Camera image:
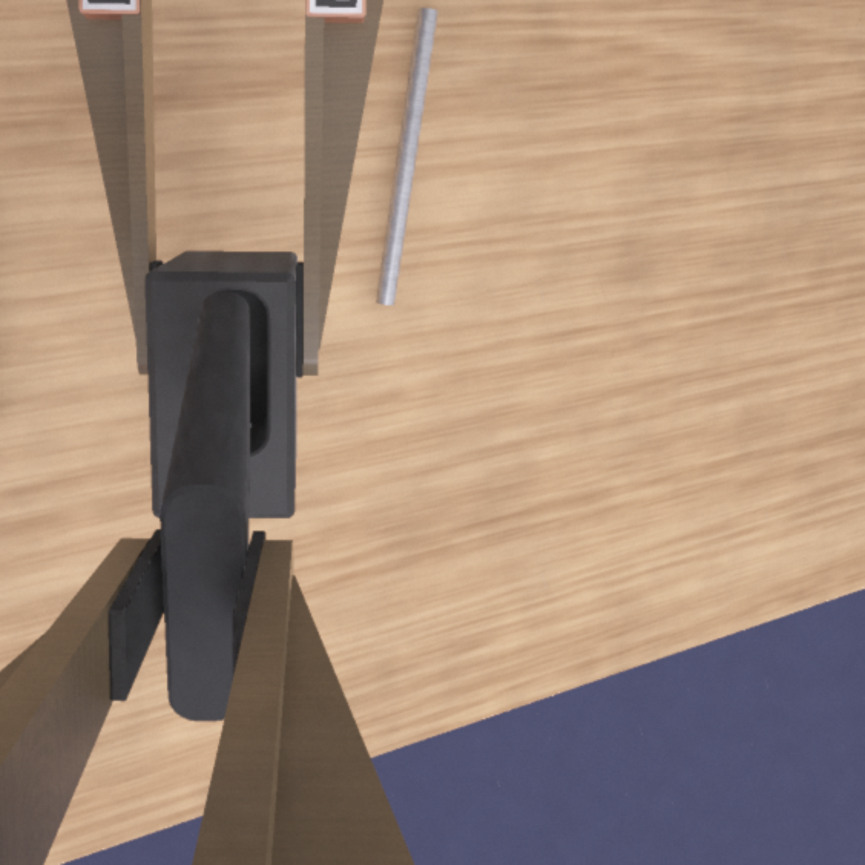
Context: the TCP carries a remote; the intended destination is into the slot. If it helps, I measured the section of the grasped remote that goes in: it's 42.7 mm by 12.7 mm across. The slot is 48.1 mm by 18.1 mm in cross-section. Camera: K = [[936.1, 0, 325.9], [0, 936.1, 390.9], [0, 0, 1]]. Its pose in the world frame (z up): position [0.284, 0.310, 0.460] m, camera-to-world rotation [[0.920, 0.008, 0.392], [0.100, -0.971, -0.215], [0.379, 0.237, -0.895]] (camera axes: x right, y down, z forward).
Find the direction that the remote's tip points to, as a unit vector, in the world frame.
[0.30, 0.13, -0.95]

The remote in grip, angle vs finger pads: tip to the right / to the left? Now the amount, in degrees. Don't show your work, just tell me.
4.1° left

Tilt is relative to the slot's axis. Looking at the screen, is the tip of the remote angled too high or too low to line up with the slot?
Too high

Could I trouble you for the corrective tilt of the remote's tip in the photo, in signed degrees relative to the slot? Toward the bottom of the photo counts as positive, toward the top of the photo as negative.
+7.8°

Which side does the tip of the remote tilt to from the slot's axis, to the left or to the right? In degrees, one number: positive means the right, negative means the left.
-2.7

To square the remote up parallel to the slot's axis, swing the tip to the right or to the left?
right

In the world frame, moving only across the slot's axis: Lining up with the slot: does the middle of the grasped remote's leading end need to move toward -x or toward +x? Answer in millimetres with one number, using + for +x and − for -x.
1.8

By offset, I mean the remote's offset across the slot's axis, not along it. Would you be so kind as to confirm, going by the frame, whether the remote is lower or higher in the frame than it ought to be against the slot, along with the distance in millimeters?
Higher, 4.5 mm

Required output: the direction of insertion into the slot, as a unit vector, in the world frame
[0.36, 0.00, -0.93]

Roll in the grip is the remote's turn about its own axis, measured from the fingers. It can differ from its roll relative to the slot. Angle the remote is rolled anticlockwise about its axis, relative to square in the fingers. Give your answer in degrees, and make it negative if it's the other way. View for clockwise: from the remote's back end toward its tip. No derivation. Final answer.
-0.4
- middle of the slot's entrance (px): [235, 374]
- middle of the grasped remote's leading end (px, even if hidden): [226, 368]
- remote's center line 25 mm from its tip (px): [223, 402]
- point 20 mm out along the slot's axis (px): [230, 390]
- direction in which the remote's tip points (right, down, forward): [-0.07, -0.35, 0.93]
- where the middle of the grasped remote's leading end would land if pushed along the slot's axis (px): [230, 359]
